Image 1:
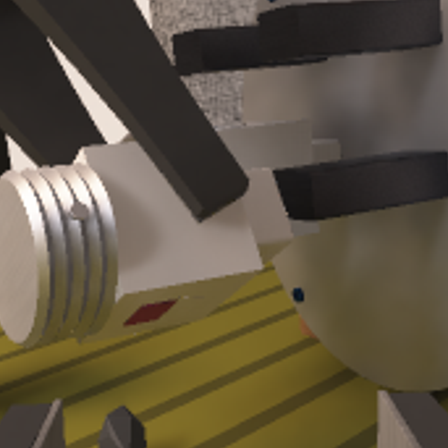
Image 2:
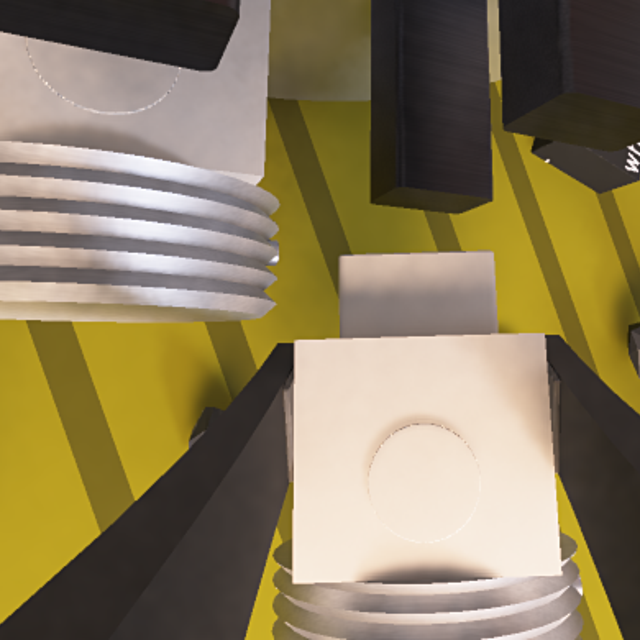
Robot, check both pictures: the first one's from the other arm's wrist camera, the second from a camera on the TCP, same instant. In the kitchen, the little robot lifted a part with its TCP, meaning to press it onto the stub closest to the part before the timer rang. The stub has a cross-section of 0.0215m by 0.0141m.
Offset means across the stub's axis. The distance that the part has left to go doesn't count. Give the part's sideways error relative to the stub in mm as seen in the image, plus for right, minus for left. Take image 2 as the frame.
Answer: -3 mm

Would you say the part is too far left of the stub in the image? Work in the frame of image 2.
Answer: Yes

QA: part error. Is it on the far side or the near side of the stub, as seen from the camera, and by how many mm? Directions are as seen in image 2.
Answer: Far side, 6 mm

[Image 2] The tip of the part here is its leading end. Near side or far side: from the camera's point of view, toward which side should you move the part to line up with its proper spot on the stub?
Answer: Near side
